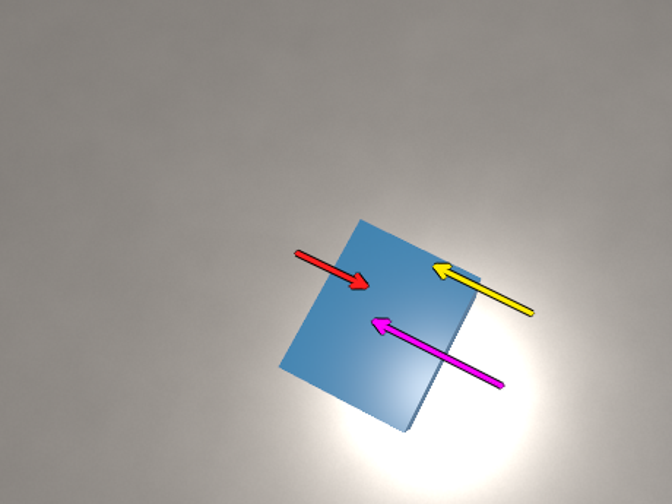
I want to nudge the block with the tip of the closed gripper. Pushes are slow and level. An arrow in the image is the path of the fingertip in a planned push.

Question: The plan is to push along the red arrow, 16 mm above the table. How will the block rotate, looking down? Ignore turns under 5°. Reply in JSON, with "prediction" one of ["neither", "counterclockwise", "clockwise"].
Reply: {"prediction": "clockwise"}
